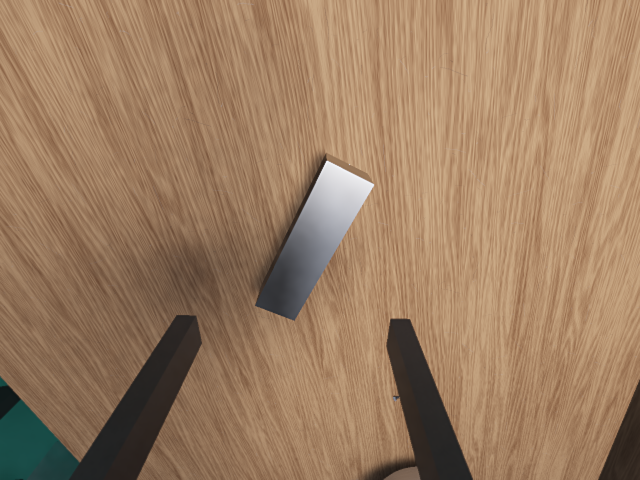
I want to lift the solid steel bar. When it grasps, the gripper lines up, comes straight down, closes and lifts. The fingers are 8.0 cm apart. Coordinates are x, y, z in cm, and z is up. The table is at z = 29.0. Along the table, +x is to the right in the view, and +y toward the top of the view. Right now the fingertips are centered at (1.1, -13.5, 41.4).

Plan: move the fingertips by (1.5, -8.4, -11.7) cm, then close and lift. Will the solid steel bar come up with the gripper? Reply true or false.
false

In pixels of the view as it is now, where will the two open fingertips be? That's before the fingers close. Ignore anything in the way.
(280, 308) and (369, 310)

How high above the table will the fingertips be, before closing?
0.6 cm

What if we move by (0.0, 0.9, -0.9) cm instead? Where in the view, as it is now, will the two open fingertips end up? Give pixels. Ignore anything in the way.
(202, 299) and (385, 302)

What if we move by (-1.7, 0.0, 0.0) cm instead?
(159, 329) and (347, 332)

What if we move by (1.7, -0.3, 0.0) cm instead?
(239, 335) and (426, 337)

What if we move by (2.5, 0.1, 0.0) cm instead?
(258, 328) and (447, 331)

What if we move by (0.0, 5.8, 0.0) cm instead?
(169, 198) and (405, 202)

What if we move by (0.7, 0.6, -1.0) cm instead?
(220, 303) and (400, 306)
